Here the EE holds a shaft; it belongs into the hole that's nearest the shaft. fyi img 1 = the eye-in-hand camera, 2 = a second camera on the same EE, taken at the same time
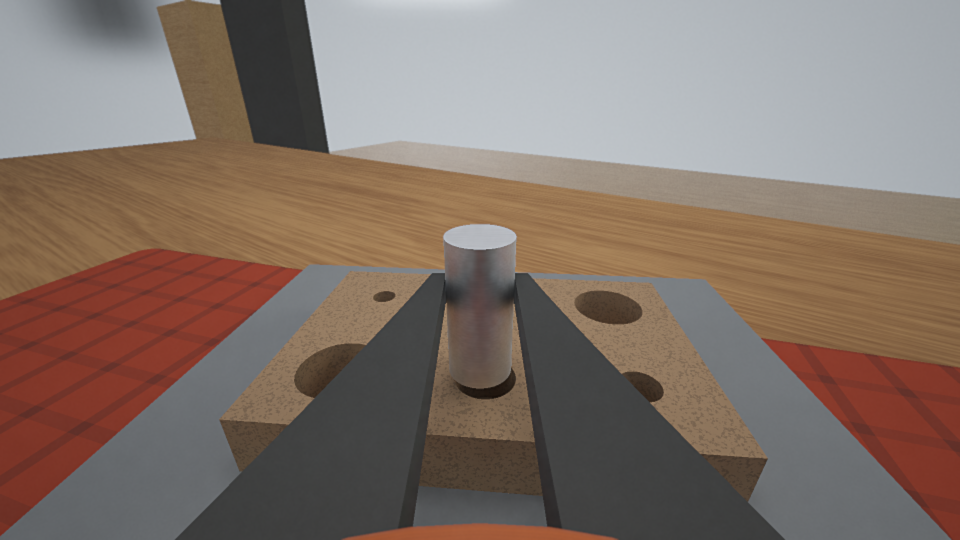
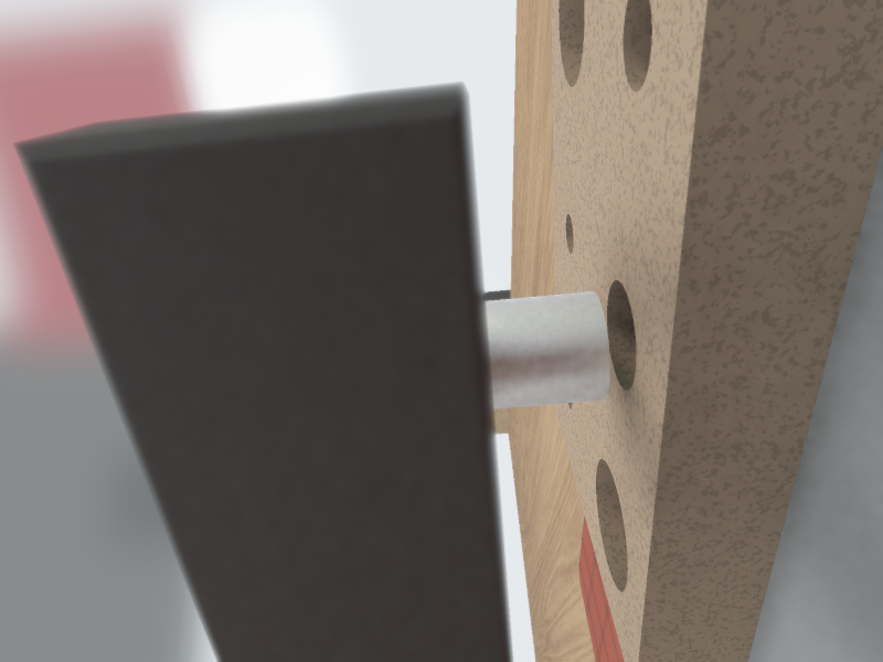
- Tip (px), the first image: [480, 366]
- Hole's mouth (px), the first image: [485, 377]
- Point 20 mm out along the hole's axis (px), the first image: [485, 330]
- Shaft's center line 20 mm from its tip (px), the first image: [480, 318]
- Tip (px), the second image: [597, 345]
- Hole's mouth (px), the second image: [620, 335]
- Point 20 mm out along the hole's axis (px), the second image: [520, 344]
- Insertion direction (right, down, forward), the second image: [0.99, -0.09, -0.04]
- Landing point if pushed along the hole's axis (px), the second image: [620, 343]
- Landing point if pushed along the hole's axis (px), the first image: [480, 377]
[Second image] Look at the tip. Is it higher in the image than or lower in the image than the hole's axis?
Lower
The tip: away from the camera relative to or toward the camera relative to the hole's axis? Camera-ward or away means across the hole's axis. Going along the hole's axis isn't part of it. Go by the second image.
Away
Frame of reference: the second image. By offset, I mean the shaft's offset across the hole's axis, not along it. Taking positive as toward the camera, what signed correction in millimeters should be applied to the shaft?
+0.8 mm
